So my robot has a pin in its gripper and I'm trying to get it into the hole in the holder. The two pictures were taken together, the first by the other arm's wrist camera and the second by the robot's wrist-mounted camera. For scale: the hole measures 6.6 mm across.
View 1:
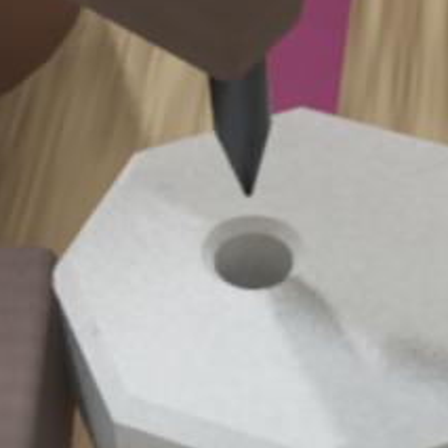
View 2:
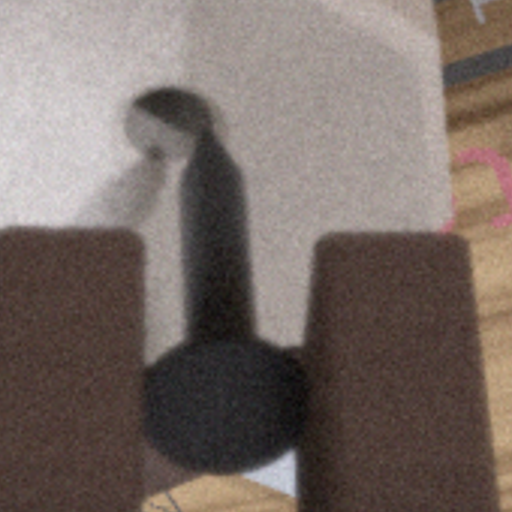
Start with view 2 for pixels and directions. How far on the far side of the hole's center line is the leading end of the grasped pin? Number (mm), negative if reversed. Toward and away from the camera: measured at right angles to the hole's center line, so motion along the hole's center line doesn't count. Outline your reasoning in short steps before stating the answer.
View 2: tip at (208, 132), hole at (168, 133)
View 1: tip at (248, 194), hole at (253, 252)
Let g be the gap along the axis, d the offset away from view 2's camera, and s the offset to the right in view 2
s ≈ 2.9 mm
In view 2 it looks -0.1 mm out along the axis: 0.6 g + 0.8 d - 0.01 s = -0.1
In view 1 it looks 4.7 mm out along the axis: 0.7 g - 0.37 d + 0.61 s = 4.7
Solving: g = 3.0 mm, d = -2.3 mm
Answer: -2.3
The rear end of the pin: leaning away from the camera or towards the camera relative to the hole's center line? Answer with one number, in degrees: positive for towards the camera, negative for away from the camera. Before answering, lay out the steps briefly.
If it were straight, the pin would be seen about 37° from end-on
It's seen about 31° from end-on
Its rear end leans 37 - 31 = 6° towards the camera, so its tip points away from the camera
Answer: 6
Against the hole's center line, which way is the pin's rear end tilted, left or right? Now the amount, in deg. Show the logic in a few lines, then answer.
Tip at (208, 132)
30 mm back along its center line: (224, 400)
If it were straight, that would be at (215, 433)
The difference has a component of 8.9 px right
At about 16.72 px/mm, that's 8.9 / 16.72 = 0.5 mm
Its rear end leans asin(0.5 / 30) = 1° that way, so its tip points left
Answer: 1 deg right
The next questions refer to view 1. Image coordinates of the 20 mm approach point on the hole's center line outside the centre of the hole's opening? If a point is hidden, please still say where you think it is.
(254, 49)
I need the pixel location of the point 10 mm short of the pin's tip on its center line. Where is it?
(239, 91)
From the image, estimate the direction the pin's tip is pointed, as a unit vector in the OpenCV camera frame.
[0.07, 0.67, 0.74]
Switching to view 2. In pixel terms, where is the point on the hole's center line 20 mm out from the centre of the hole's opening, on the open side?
(168, 317)
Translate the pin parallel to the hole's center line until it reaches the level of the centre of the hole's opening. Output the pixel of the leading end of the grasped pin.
(208, 107)
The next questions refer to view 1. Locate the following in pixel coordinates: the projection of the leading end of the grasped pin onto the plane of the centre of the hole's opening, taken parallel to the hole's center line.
(248, 220)
